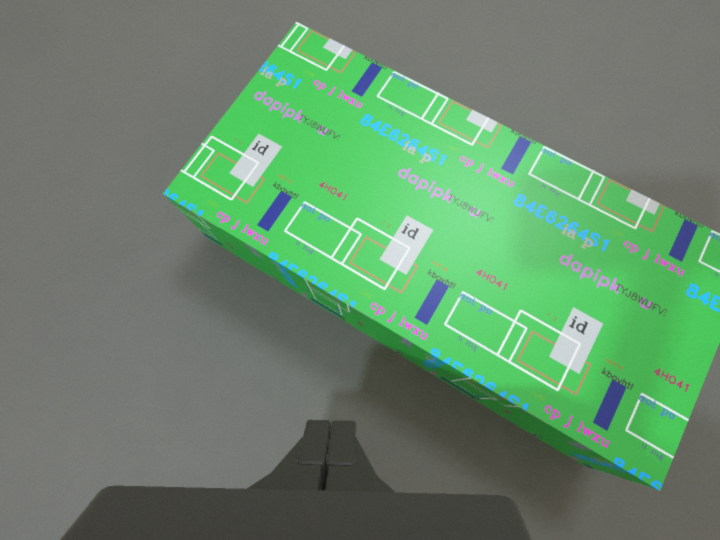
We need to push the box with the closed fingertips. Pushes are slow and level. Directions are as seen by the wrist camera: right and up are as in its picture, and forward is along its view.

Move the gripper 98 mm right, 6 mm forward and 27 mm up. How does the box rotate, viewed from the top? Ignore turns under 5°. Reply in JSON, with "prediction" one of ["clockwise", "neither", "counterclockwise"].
{"prediction": "counterclockwise"}

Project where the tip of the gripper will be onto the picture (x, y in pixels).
(652, 343)

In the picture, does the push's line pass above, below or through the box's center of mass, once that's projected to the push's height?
Below it
